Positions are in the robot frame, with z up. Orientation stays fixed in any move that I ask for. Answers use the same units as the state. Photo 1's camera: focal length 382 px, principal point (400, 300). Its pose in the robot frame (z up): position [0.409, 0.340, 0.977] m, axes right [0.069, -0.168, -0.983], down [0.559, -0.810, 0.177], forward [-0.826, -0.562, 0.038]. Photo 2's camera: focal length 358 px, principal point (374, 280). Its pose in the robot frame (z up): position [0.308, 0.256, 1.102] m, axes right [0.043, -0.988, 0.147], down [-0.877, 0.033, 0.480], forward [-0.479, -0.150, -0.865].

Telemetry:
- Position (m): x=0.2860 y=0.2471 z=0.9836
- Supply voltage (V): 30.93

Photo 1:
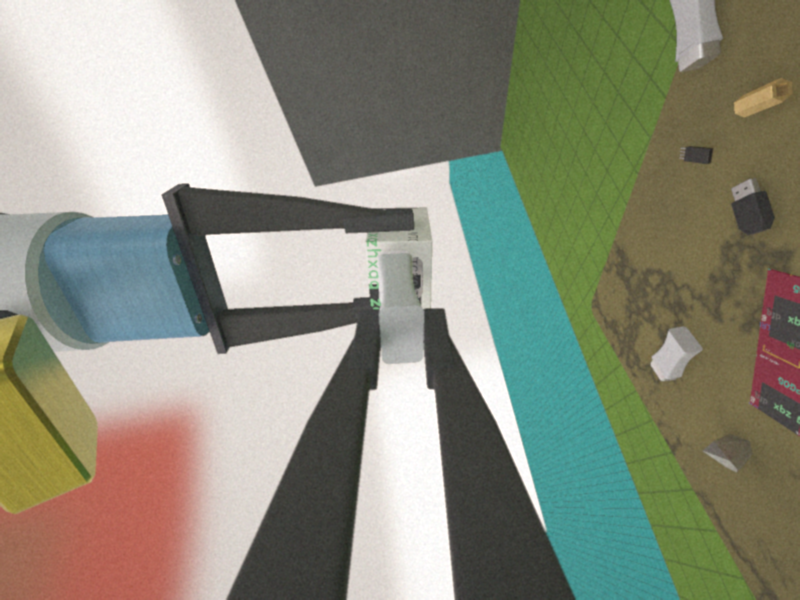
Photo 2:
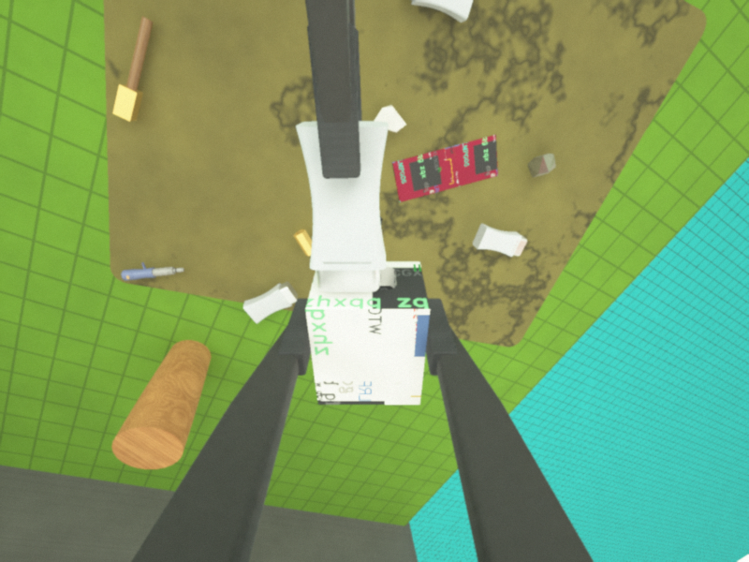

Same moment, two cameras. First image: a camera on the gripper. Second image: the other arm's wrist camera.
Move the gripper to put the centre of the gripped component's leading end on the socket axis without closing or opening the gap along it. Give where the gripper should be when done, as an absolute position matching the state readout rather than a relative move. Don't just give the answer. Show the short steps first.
Now at x=0.2860 y=0.2471 z=0.9836
Move by x=0.0007 y=-0.0066 z=-0.0049
x: 0.2860 + 0.0007 = 0.2867
y: 0.2471 - 0.0066 = 0.2405
z: 0.9836 - 0.0049 = 0.9787
So: x=0.2867 y=0.2405 z=0.9787
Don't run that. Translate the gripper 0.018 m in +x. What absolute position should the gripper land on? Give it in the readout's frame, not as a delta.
x=0.3040 y=0.2471 z=0.9836
